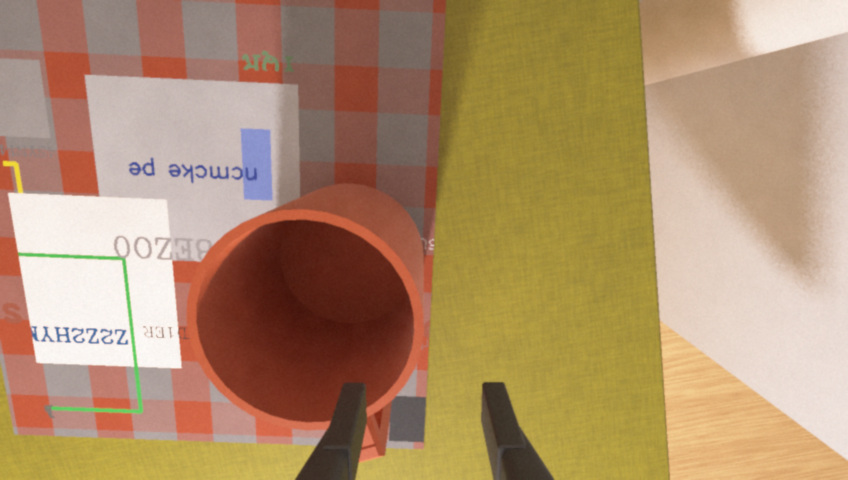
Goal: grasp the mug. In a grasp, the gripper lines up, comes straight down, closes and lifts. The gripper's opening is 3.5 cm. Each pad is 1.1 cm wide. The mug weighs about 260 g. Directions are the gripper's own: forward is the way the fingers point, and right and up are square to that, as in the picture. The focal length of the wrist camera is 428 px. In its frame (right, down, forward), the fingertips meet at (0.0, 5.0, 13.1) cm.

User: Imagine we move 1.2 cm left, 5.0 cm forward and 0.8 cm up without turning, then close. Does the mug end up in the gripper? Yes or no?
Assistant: Yes

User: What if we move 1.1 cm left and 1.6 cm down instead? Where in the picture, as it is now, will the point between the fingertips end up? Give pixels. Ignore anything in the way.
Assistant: (387, 448)

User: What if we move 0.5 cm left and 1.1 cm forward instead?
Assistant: (409, 381)

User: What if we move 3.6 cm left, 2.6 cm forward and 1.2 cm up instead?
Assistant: (324, 328)

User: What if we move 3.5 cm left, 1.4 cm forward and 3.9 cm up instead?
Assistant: (312, 267)

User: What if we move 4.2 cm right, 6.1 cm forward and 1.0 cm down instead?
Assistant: (516, 342)

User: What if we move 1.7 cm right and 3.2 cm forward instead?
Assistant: (468, 352)

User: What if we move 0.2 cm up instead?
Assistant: (425, 397)

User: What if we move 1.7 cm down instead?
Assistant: (424, 450)
